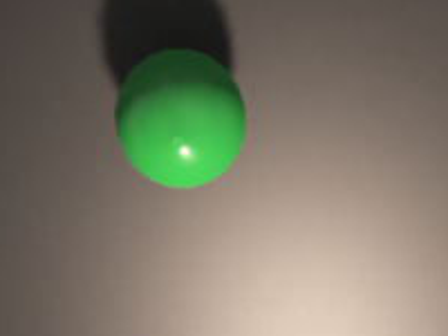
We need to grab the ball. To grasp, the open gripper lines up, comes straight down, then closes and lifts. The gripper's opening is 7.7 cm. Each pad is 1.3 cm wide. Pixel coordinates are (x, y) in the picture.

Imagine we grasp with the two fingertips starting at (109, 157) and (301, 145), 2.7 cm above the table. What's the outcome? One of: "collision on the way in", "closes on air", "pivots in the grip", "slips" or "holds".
holds
